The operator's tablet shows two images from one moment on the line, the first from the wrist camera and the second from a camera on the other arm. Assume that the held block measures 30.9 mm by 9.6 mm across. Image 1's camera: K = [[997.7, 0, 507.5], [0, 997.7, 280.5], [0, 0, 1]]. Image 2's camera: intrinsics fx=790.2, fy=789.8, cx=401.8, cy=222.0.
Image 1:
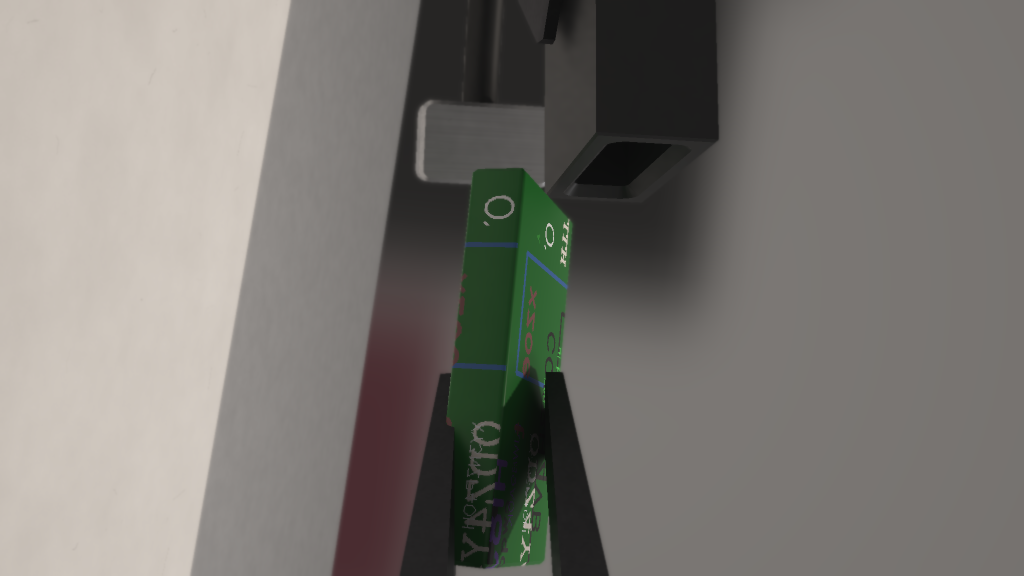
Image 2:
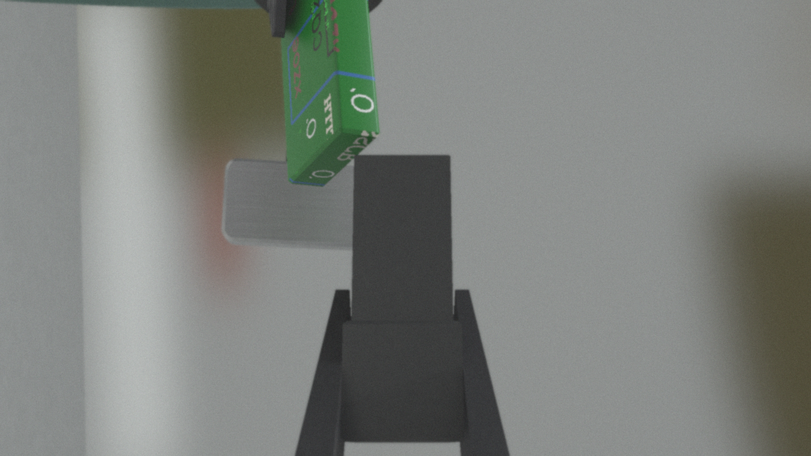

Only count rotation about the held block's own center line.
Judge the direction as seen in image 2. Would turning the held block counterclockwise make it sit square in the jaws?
yes
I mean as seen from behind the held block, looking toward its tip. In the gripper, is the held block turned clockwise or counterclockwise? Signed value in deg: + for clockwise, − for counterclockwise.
-19
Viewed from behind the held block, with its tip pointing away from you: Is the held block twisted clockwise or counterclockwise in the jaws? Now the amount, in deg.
counterclockwise, 19°
